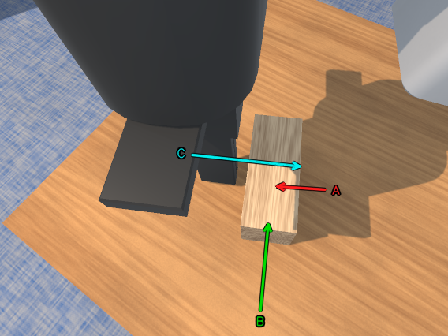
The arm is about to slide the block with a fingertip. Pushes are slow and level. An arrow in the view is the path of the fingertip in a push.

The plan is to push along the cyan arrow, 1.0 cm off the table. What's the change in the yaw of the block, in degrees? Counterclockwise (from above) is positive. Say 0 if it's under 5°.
-56
